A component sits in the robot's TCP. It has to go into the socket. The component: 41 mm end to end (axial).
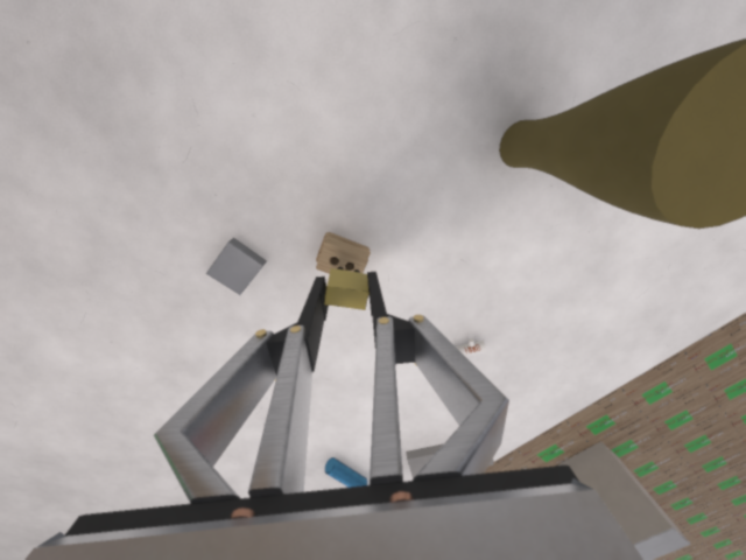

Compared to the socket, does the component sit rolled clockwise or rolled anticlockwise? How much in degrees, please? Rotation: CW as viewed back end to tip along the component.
12° anticlockwise
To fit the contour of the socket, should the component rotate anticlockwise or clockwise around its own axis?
clockwise
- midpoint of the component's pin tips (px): (348, 270)
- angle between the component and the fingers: 0°
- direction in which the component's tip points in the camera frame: [-0.05, -0.43, 0.90]
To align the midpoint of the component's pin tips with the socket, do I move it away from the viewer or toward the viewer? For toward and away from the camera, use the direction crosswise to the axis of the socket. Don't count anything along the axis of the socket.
toward
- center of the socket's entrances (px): (342, 264)
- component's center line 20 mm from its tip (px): (347, 283)
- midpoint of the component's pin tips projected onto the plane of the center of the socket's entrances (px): (348, 267)
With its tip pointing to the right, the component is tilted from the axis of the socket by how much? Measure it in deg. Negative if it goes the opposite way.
0
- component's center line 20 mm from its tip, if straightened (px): (347, 283)
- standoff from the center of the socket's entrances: 6.4 mm
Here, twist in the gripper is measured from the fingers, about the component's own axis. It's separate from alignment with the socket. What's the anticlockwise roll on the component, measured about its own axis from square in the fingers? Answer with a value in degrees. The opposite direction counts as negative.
-16
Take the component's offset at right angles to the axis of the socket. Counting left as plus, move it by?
5.2 mm
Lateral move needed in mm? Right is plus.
-5.2 mm
